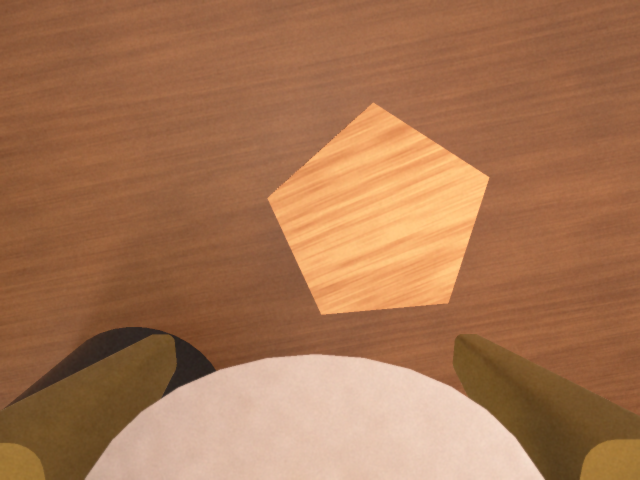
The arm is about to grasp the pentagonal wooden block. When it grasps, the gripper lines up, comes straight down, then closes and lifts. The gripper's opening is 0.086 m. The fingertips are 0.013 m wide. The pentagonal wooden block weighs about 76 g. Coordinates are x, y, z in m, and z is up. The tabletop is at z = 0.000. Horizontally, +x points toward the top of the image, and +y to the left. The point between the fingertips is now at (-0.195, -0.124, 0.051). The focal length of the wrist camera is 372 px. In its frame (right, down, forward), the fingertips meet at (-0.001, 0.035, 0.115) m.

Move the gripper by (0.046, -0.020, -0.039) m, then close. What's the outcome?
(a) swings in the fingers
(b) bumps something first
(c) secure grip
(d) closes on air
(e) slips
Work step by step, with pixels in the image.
Open fingertips: (254, 188) and (478, 189)
Their height above the table: 0.012 m
Way in: clear.
The fingers overlap it by 0.031 m from their tips.
Width at the pads: 0.066 m
Once gripped, the pads press on it head-on.
Weight: about 76 g
Center of mass: (370, 212), 0.008 m horizontally from the middle of where it's gripped
The pads can hold that.
Answer: c
